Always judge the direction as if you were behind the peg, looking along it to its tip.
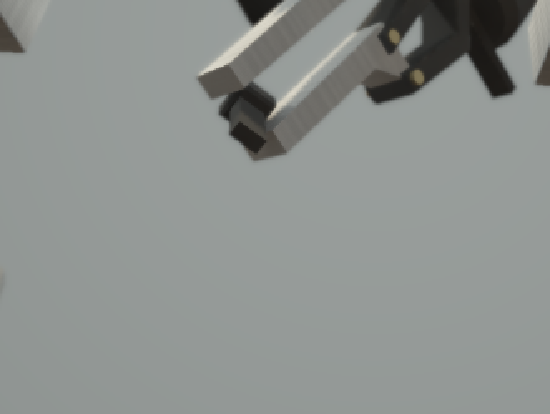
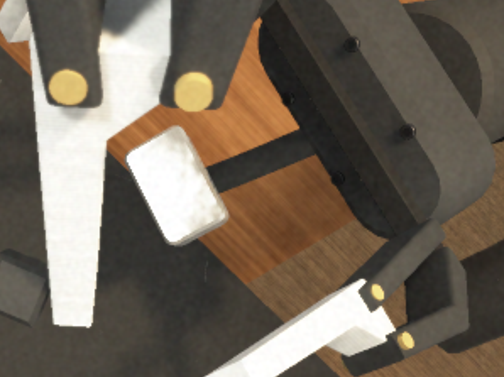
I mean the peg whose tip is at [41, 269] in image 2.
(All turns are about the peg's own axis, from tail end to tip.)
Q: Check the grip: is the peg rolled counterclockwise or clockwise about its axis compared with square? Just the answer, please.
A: clockwise

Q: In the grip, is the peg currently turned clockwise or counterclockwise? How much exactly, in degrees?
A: 20° clockwise

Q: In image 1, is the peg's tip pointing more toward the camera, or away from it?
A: toward

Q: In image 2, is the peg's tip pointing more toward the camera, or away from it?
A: away
